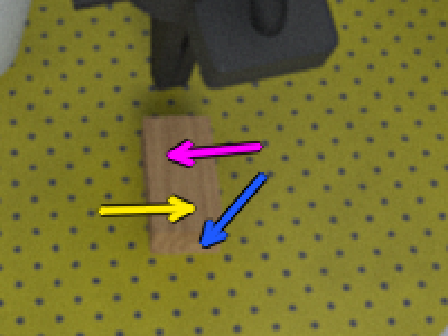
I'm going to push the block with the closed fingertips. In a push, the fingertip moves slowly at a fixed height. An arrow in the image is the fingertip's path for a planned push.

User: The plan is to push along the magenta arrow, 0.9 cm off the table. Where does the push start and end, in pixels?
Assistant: From (258, 146) to (171, 155)

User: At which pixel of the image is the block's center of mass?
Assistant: (180, 184)

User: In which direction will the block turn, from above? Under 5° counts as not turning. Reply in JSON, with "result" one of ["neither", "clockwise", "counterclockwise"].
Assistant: {"result": "counterclockwise"}
